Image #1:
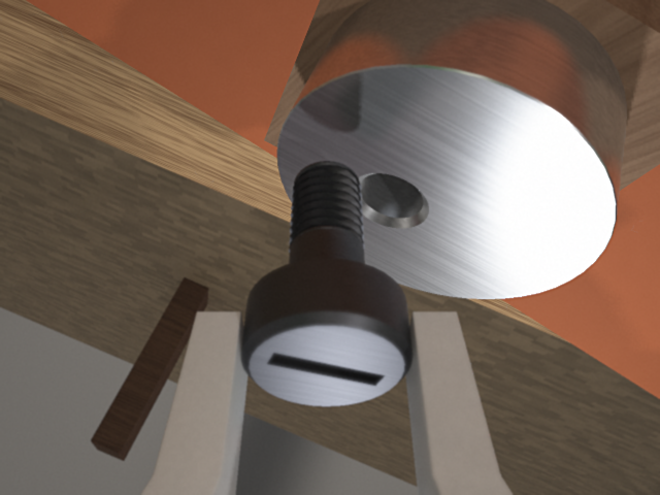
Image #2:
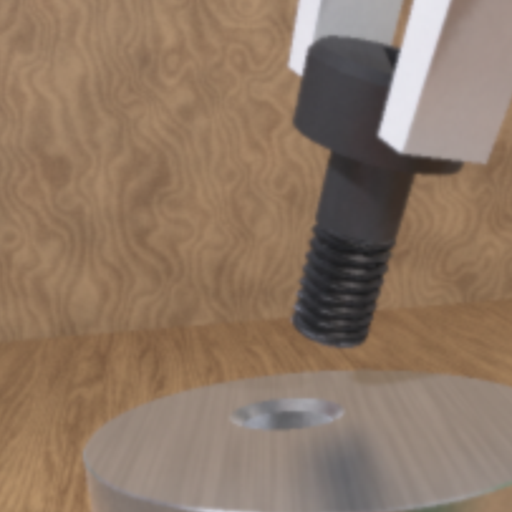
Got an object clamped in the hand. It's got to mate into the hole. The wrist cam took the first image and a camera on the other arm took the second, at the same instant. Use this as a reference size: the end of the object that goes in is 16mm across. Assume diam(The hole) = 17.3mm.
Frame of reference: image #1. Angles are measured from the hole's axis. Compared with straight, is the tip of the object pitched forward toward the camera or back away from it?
The tip is pitched back away from the camera.

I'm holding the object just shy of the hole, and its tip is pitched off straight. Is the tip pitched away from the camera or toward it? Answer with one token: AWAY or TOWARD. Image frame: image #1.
AWAY

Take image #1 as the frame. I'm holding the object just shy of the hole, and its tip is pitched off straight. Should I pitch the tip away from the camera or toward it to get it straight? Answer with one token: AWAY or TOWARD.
TOWARD

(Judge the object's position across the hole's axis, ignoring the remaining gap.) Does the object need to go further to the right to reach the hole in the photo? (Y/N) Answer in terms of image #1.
Y

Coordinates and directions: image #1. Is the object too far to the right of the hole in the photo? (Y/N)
N

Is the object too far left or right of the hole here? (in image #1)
left

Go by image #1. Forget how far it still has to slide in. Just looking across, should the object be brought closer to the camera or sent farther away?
farther away

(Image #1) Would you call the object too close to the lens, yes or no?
Yes

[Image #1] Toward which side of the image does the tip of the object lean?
Left

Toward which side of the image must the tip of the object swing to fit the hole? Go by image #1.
Right
